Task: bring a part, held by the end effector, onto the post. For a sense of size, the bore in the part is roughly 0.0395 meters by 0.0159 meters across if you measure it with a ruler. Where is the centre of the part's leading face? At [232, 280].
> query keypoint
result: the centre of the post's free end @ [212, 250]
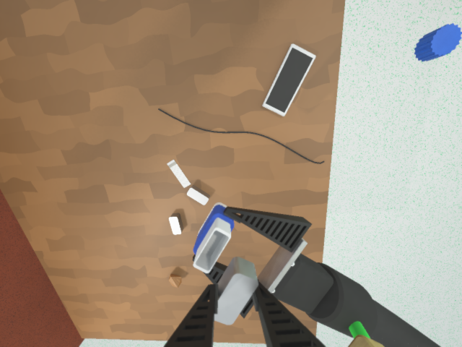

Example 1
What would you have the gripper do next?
Tilt the part's tail end 7° nearer to the camera, pivoting on its leading end. Turn it 4° clockwise, as seen from its tail end. Shift the part 16.5 mm to the left and 17.0 mm nearer to the camera. Then slide it straight on.
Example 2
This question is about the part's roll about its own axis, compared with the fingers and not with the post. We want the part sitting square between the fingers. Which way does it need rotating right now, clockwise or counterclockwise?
It needs rotating counterclockwise, by 27°.
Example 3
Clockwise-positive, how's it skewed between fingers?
+27°
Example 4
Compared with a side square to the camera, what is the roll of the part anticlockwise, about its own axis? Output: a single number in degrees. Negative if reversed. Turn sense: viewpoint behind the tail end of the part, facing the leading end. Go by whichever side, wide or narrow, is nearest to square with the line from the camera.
-29
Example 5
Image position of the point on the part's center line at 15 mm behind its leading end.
[233, 299]
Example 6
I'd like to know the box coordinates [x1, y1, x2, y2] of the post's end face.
[192, 226, 232, 274]
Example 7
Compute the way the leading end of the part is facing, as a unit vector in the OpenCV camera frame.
[-0.03, -0.23, 0.97]
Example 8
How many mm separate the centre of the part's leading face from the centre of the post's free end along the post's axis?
11.3 mm
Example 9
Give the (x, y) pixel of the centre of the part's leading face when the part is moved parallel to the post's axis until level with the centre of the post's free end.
[231, 270]
